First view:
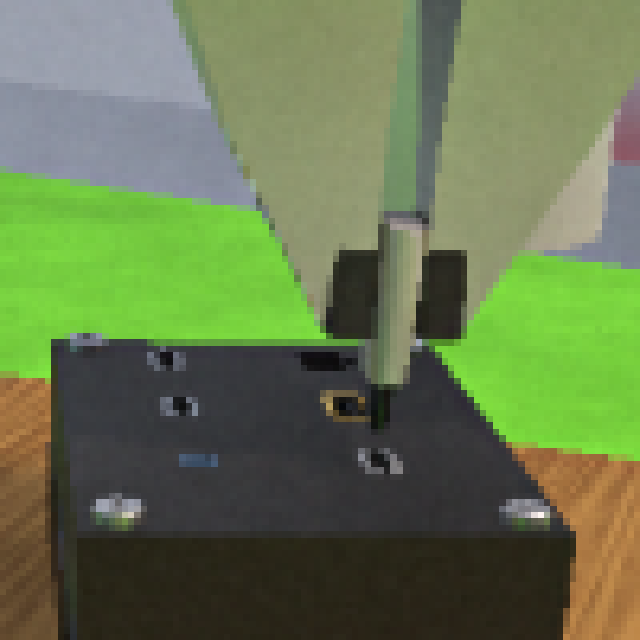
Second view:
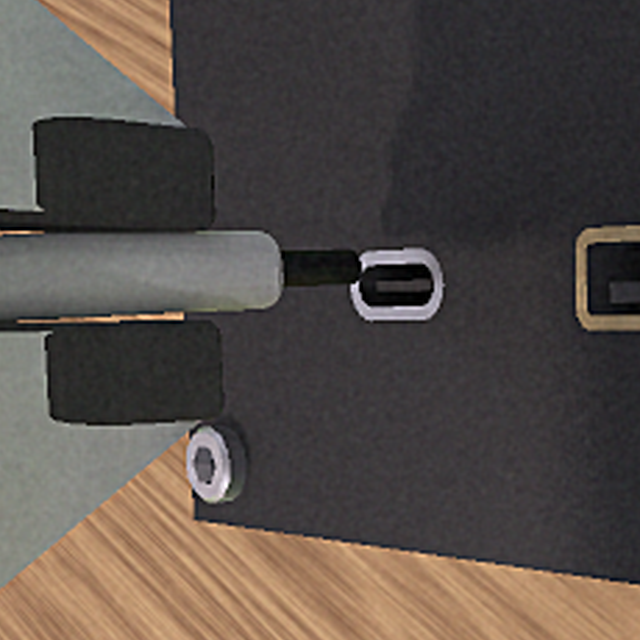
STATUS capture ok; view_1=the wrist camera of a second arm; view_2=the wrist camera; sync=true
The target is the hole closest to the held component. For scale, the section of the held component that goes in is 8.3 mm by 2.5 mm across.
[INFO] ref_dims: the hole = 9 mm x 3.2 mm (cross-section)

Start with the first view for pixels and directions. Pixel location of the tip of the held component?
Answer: (374, 422)
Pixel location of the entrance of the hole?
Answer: (379, 462)
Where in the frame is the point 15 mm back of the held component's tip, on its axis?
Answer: (390, 317)
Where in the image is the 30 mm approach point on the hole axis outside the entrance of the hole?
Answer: (398, 246)
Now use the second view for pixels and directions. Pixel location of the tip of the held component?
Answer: (331, 267)
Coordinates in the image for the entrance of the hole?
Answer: (396, 285)
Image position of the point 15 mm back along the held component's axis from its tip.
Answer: (131, 274)
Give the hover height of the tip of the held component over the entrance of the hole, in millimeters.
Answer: 6
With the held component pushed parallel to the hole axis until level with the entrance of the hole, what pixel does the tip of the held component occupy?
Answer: (395, 269)
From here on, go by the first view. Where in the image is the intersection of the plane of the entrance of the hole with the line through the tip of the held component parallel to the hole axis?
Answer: (371, 462)
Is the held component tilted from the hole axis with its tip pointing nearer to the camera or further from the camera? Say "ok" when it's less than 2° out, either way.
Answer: Further
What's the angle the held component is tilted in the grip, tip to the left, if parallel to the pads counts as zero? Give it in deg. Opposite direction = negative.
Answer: +3
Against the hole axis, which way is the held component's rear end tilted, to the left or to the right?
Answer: Right
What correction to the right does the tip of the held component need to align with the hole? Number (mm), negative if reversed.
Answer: +1
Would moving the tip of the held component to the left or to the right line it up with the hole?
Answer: Right
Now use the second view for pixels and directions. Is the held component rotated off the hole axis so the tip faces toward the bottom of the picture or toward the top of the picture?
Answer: Up
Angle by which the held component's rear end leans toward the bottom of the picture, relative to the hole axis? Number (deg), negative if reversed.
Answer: +3
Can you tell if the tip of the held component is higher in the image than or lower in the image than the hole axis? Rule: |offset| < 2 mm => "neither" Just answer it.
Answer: neither
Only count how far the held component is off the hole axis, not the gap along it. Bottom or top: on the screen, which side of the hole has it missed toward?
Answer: top
